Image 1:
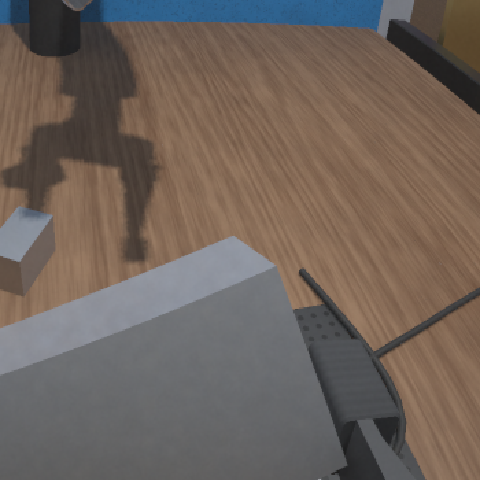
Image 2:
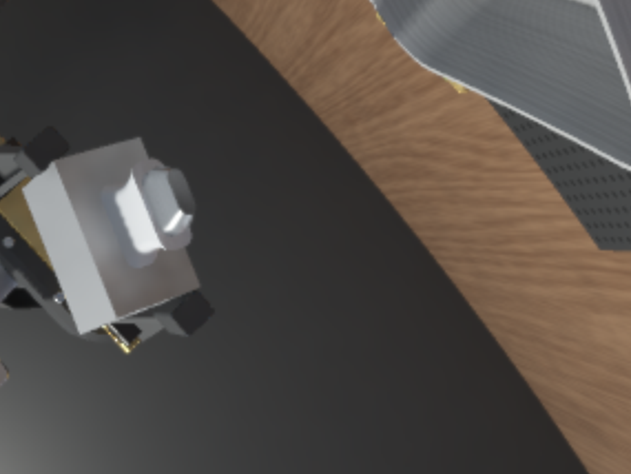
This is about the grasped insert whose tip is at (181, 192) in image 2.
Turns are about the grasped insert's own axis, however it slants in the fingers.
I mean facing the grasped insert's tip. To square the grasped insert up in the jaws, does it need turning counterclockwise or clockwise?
Counterclockwise
